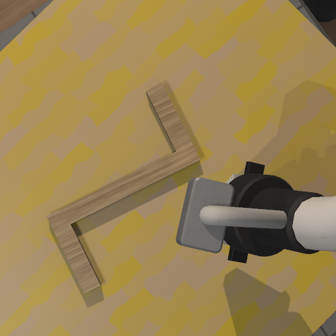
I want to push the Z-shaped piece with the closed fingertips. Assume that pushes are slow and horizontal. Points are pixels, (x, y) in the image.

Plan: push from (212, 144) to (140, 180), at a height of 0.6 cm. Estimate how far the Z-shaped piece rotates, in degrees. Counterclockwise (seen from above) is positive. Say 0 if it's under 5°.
0
